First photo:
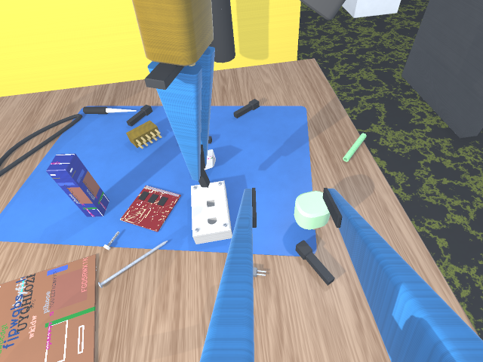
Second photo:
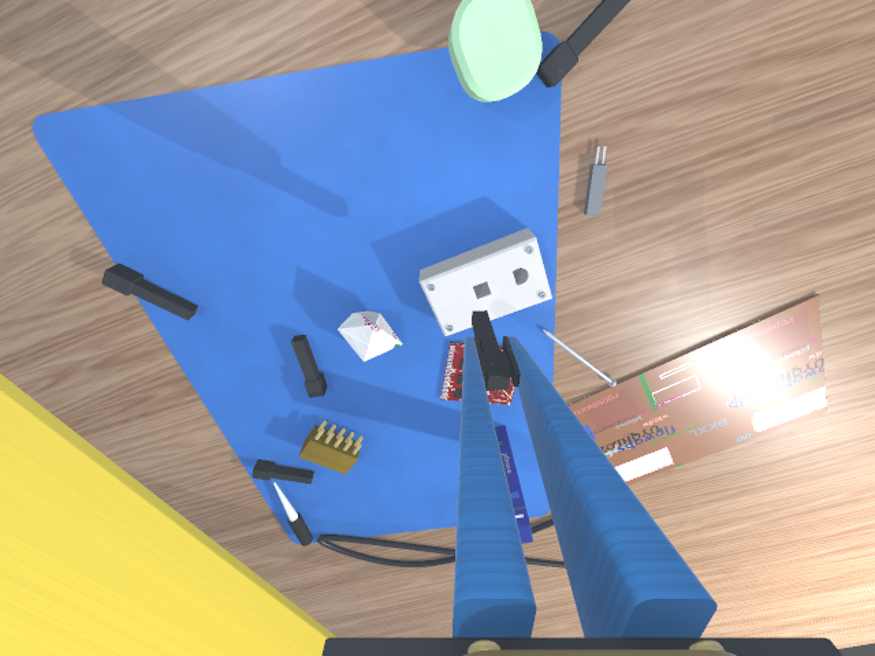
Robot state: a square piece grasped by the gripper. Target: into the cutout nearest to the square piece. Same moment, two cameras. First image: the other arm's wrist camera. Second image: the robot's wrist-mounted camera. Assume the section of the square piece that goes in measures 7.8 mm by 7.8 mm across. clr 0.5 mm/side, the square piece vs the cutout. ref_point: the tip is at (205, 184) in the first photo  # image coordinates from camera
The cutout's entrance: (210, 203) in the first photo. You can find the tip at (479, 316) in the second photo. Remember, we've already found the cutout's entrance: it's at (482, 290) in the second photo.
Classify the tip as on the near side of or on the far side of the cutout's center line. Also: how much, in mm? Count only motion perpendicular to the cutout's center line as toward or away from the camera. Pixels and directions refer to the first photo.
5.7 mm to the far side
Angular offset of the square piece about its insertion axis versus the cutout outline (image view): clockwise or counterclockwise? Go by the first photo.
clockwise
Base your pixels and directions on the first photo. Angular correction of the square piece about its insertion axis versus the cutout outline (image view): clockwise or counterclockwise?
counterclockwise
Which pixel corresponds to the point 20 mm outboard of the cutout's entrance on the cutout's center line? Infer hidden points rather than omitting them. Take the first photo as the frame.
(207, 192)
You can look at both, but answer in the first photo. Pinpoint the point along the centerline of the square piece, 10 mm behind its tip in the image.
(203, 178)
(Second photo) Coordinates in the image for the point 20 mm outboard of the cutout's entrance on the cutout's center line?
(487, 306)
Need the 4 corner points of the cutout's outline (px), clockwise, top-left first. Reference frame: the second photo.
(472, 286), (486, 281), (491, 294), (477, 299)
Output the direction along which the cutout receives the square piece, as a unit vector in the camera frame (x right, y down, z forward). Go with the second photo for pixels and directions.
[-0.04, -0.51, 0.86]
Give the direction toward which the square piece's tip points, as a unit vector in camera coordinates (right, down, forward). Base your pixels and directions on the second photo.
[-0.09, -0.60, 0.79]
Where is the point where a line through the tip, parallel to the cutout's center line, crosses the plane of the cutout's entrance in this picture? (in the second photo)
(473, 294)
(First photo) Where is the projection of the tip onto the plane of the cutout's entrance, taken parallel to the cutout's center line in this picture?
(210, 199)
